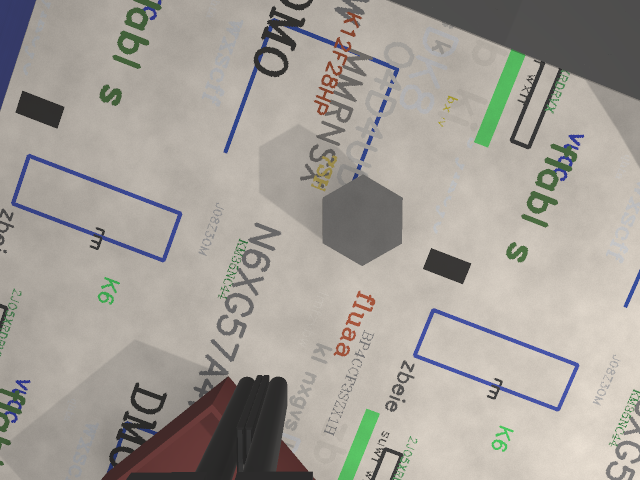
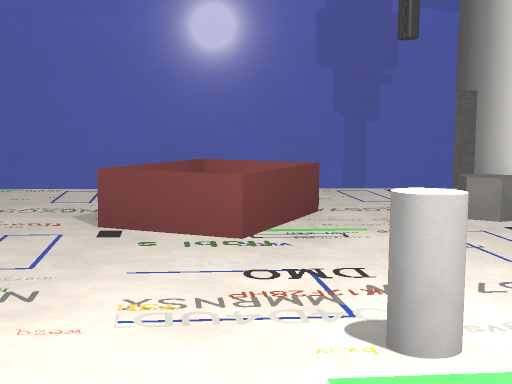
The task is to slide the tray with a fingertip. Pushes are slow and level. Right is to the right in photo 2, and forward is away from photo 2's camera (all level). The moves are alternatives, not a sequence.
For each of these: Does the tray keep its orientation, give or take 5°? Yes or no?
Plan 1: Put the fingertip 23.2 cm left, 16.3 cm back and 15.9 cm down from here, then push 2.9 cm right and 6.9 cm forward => Yes
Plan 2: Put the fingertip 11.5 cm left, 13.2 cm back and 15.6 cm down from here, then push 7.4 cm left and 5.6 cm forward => No
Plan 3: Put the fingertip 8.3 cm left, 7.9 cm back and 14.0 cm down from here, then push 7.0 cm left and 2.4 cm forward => Yes
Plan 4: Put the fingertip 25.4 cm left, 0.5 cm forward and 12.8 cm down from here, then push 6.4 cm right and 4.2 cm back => Yes
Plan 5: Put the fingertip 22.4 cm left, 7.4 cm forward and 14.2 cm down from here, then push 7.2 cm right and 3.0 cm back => No
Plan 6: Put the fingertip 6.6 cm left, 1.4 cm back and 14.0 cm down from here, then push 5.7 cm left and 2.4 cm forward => No
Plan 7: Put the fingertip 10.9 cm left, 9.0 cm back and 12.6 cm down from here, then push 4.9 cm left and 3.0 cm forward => Yes
